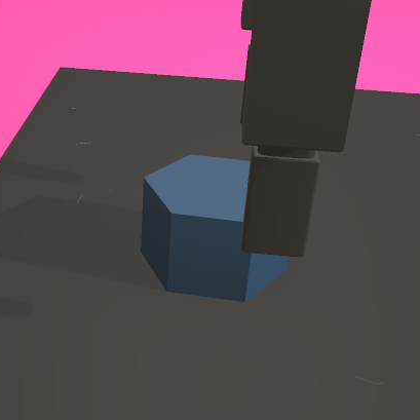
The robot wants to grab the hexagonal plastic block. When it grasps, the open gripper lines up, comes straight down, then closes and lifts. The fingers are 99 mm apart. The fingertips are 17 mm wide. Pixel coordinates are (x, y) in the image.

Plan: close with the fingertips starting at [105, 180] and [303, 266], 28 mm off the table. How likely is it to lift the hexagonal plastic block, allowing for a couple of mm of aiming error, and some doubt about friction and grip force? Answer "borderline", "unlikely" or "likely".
likely
